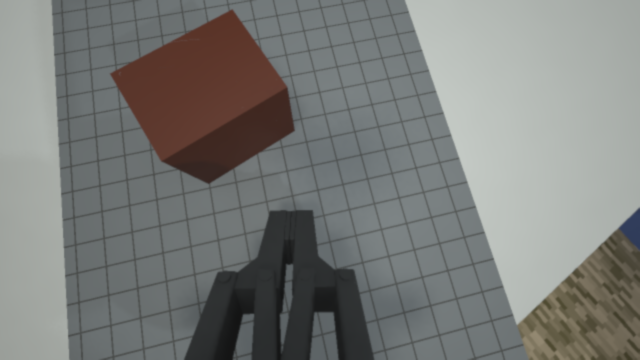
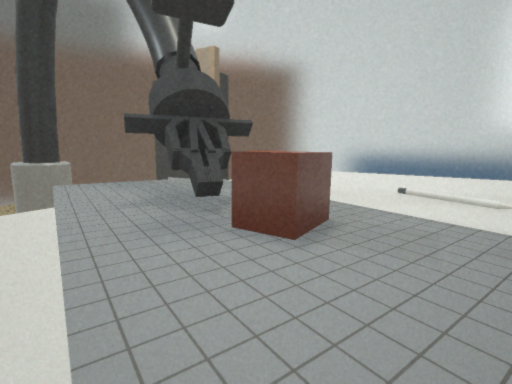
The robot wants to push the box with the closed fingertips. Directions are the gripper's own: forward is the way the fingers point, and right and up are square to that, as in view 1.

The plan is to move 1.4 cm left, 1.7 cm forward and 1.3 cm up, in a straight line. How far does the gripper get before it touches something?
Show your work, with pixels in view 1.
Path of the gripper's tip: [292, 223] to [265, 184]
Height above the table: 1.8 cm to 1.6 cm
Nothing is in the way.
Answer: All the way
